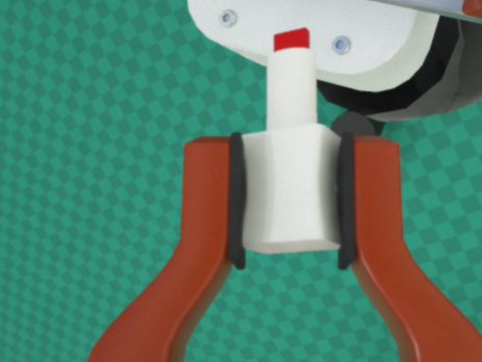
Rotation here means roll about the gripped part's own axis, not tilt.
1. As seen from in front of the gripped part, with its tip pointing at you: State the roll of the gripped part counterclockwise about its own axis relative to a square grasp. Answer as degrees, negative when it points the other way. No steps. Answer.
-26

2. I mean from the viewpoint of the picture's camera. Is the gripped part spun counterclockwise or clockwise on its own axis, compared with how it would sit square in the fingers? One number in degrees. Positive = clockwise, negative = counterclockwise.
-26

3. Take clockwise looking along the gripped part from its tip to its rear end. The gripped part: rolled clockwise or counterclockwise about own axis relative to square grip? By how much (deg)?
26° clockwise
